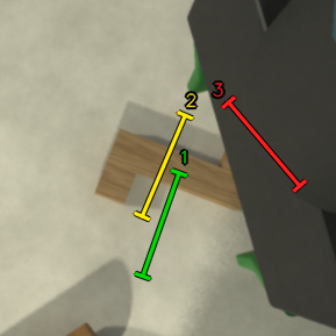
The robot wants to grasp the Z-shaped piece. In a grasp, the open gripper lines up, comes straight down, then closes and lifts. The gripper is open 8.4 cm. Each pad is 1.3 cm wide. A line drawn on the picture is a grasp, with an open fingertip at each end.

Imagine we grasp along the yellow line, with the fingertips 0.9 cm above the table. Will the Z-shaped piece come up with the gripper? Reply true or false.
true
